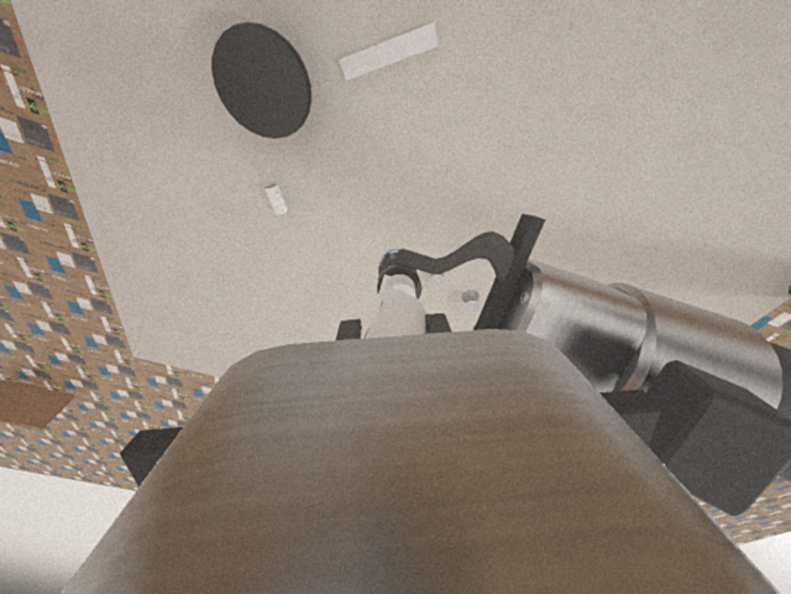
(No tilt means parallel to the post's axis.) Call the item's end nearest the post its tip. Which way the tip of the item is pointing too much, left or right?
It points too much to the right.
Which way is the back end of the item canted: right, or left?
It's canted left.
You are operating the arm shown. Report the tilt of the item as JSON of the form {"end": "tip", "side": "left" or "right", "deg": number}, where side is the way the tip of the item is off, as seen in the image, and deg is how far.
{"end": "tip", "side": "right", "deg": 10}
